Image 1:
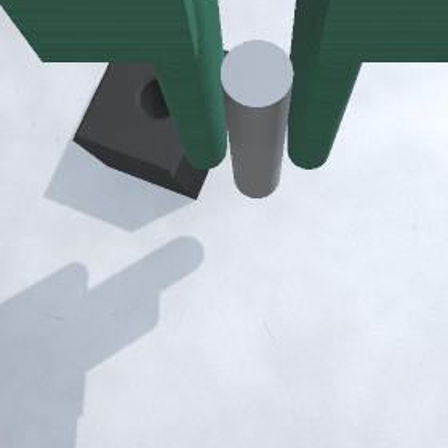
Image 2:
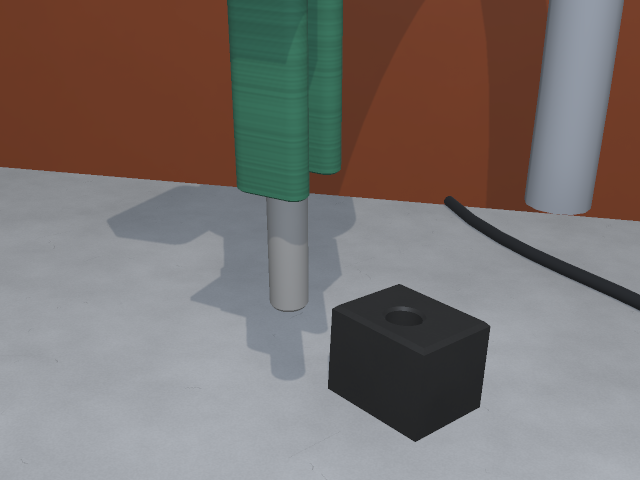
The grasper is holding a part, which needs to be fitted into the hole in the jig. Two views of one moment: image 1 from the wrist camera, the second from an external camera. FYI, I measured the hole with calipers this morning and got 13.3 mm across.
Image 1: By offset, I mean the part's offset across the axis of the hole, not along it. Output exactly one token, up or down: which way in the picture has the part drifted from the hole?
down
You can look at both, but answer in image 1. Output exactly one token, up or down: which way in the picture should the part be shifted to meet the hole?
up
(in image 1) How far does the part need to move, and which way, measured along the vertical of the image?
29.1 mm toward the top
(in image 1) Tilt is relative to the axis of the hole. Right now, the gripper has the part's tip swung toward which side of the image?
Left
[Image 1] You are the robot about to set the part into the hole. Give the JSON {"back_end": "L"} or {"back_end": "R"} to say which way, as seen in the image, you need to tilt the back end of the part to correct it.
{"back_end": "L"}
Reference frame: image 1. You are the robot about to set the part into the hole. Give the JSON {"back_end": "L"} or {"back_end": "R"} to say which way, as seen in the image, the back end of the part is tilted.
{"back_end": "R"}
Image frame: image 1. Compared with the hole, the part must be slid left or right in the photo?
Left
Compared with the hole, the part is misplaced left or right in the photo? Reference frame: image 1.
Right
